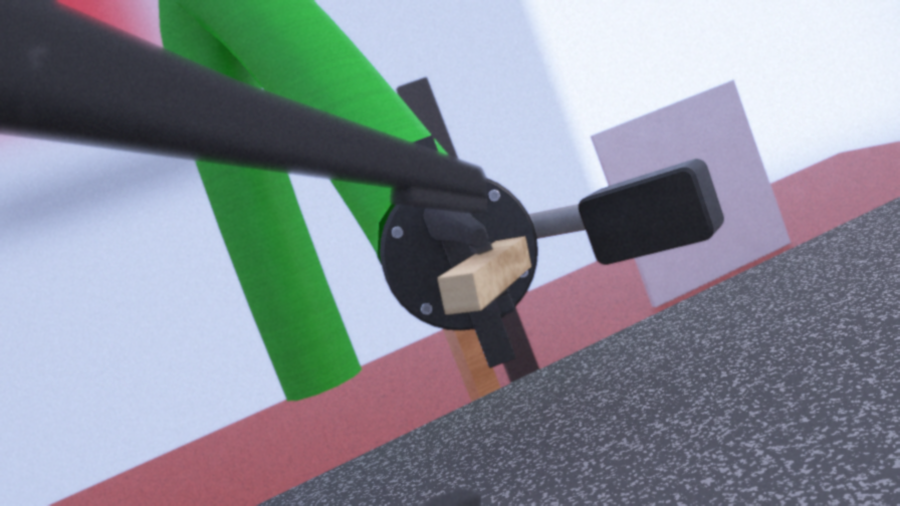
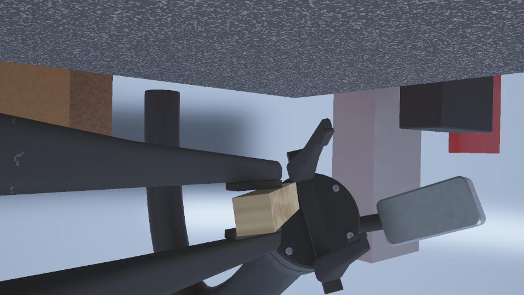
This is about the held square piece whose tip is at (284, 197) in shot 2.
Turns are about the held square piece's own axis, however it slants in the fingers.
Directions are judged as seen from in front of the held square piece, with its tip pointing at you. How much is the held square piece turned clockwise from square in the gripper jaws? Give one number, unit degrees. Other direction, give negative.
9
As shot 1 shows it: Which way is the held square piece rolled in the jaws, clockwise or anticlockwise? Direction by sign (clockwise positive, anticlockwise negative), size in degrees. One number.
9
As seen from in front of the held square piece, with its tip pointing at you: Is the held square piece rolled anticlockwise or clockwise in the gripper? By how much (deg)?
Clockwise, 9°
